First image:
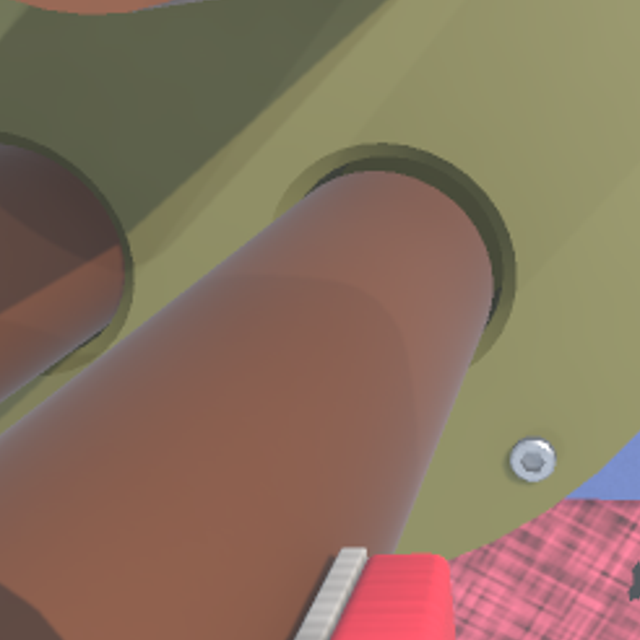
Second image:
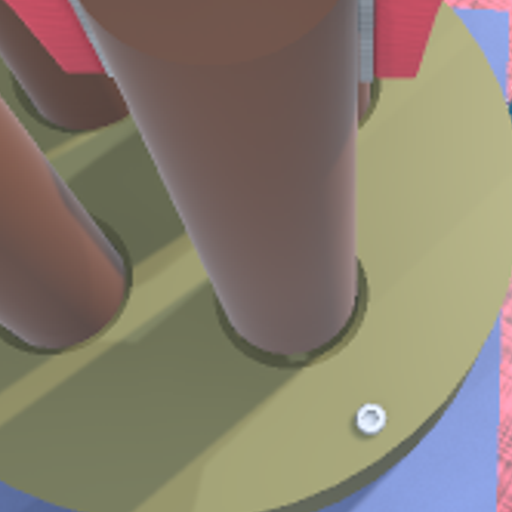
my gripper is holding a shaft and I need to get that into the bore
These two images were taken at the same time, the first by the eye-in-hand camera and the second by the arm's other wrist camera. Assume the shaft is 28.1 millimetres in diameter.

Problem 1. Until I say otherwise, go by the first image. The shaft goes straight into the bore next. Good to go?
Yes. It's lined up and straight, so slide it straight in.
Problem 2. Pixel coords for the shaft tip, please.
(384, 280)
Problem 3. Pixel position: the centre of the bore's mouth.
(392, 270)
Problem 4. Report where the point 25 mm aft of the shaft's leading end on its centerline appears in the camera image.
(341, 339)
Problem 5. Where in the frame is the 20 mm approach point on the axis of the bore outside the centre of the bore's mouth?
(358, 313)
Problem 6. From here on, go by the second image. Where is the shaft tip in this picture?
(289, 289)
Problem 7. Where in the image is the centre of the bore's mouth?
(291, 294)
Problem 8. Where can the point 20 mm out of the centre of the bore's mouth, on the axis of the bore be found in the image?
(283, 262)
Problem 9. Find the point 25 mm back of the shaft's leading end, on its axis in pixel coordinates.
(279, 247)
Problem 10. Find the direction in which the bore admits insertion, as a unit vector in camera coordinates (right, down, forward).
[-0.03, 0.23, 0.97]
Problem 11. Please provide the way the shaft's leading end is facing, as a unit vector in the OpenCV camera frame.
[-0.04, 0.23, 0.97]
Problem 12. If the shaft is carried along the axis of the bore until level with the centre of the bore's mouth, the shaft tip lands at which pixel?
(290, 295)
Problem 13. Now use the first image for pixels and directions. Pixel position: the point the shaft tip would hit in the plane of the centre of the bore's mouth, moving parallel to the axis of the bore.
(390, 272)
